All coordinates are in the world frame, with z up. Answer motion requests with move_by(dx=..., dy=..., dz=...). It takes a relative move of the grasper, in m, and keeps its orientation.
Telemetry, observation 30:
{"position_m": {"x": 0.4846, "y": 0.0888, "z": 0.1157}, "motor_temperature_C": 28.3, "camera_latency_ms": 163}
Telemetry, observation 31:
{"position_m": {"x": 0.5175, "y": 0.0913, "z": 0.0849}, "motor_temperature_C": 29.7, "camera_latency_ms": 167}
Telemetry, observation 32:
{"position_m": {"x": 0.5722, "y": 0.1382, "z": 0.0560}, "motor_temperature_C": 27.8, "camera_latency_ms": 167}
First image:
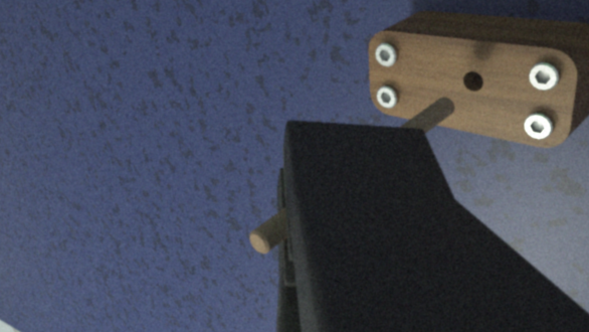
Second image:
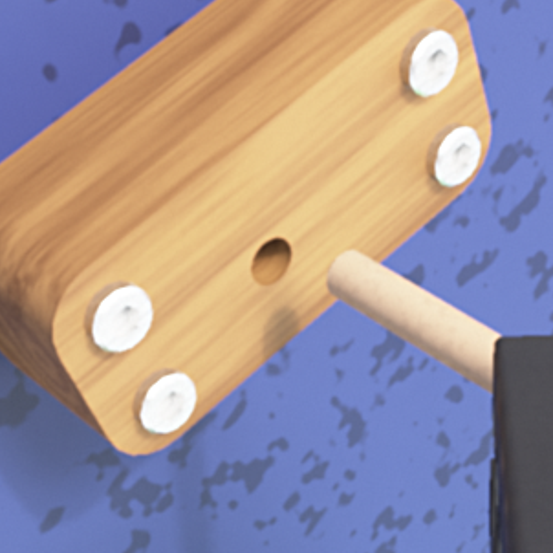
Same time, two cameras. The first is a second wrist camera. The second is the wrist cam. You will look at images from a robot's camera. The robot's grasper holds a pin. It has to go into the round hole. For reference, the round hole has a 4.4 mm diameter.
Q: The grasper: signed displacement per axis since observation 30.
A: {"x": 0.0876, "y": 0.0494, "z": -0.0597}
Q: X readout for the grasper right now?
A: 0.5722
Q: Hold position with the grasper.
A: move_by(dx=0.0000, dy=0.0000, dz=0.0000)
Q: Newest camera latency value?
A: 167 ms
